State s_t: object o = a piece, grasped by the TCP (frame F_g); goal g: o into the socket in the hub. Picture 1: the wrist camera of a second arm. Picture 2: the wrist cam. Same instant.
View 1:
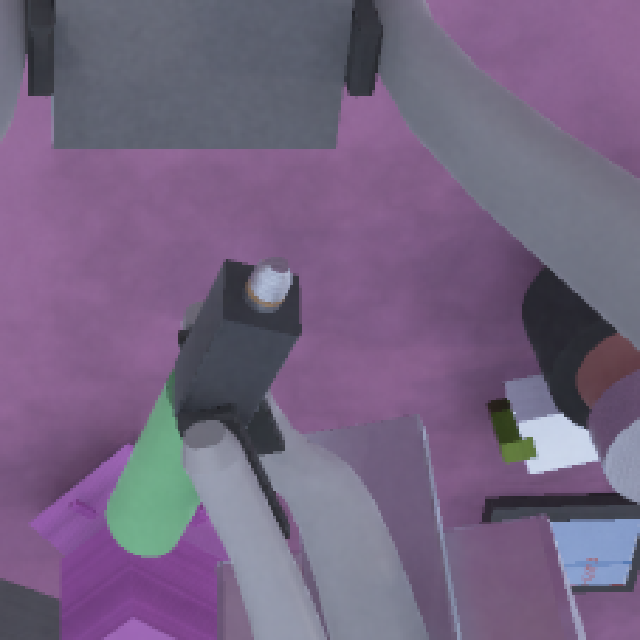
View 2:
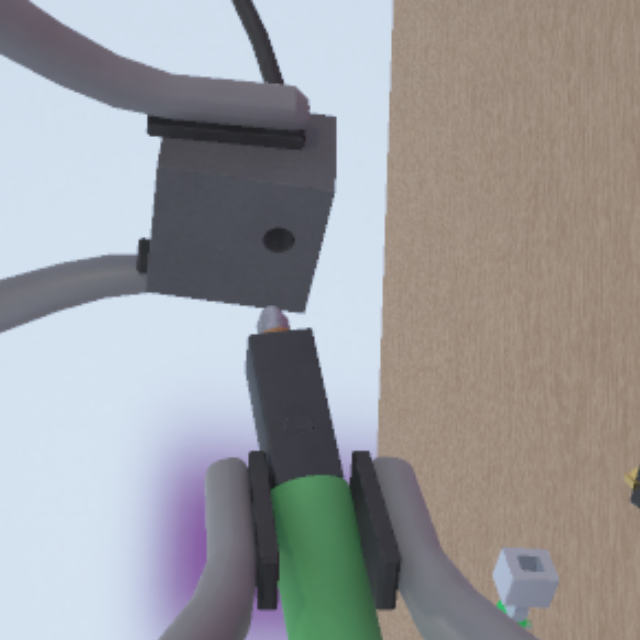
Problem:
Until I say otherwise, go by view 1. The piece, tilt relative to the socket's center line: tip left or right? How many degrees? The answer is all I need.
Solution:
right, 14°

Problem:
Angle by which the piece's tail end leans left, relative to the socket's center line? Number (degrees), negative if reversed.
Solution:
14

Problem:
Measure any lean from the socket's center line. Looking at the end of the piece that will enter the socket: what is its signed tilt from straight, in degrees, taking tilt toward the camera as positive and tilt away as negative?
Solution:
12°

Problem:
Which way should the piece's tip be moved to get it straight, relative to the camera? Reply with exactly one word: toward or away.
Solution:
away

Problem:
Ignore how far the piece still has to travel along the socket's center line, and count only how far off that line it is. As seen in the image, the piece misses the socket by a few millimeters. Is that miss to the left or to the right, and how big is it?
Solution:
To the right, 10 mm
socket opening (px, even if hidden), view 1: [191, 35]
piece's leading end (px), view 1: [279, 264]
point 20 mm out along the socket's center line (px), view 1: [179, 218]
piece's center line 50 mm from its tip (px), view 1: [146, 514]
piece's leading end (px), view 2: [270, 311]
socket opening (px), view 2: [278, 240]
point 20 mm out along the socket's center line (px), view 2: [272, 345]
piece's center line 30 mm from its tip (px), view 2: [317, 551]
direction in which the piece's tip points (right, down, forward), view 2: [-0.13, -0.91, 0.40]
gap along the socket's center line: 24 mm
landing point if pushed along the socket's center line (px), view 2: [278, 180]
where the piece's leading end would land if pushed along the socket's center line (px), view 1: [302, 44]

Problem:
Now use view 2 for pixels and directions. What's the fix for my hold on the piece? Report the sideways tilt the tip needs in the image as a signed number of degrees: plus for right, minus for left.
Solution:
13°
